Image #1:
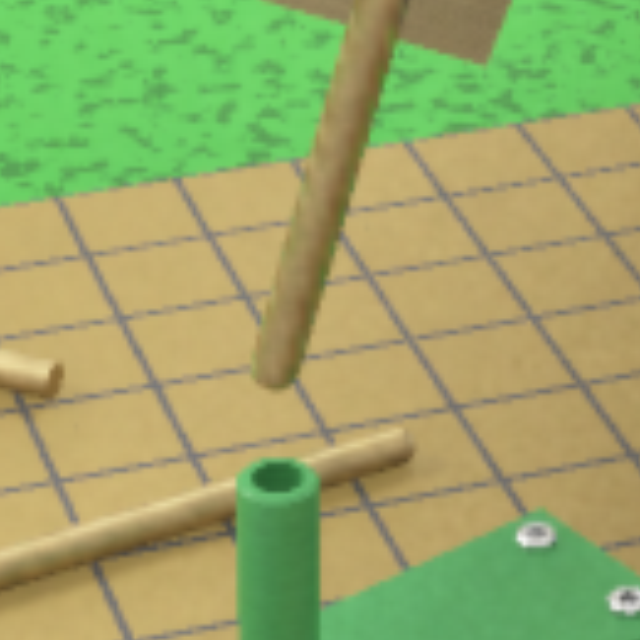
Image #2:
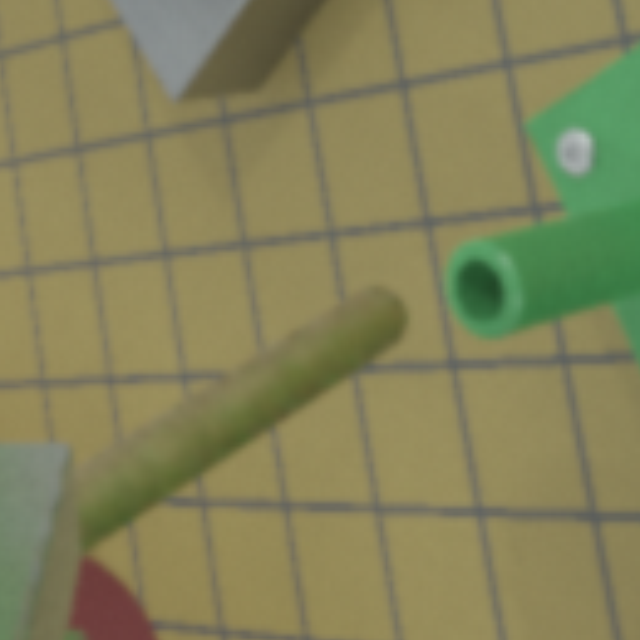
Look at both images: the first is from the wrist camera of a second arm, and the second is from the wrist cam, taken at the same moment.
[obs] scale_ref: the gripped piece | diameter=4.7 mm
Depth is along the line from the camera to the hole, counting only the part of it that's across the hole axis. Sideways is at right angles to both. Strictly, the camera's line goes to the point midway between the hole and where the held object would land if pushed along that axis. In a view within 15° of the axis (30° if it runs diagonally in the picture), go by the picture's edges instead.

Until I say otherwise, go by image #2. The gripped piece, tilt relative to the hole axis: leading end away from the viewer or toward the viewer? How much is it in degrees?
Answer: 6 deg toward

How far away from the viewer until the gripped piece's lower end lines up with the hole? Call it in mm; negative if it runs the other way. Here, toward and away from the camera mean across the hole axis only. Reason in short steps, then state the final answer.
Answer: Image #2: leading end at (396, 305), hole at (479, 290)
Image #1: leading end at (269, 386), hole at (277, 477)
Let g be the gap along the axis, d the offset away from image #2's camera, and s the offset downward in image #2
s ≈ -0.6 mm
In image #2 it looks 6.2 mm out along the axis: 0.66 g + 0.75 d = 6.2
In image #1 it looks 8.2 mm out along the axis: 0.83 g - 0.5 d + 0.23 s = 8.2
Solving: g = 9.8 mm, d = -0.4 mm
So: 0.4

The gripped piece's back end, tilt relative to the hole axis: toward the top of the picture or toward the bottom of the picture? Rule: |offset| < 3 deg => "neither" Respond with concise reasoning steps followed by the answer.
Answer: Leading end at (396, 305)
20 mm back along its center line: (196, 435)
If it were straight, that would be at (192, 362)
The difference has a component of 72.0 px toward the bottom of the picture
At about 16.0 px/mm, that's 72.0 / 16.0 = 4.5 mm
Its back end leans asin(4.5 / 20) = 13° that way, so its leading end points toward the top of the picture
So: down
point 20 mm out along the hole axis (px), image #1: (276, 289)
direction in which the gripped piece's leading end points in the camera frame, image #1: [-0.26, 0.89, 0.37]
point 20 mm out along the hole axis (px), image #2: (296, 342)
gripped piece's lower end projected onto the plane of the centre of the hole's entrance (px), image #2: (481, 282)
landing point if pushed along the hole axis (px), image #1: (270, 477)

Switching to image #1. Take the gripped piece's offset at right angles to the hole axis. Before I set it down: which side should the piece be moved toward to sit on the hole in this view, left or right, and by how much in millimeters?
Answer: Right, 0.7 millimeters
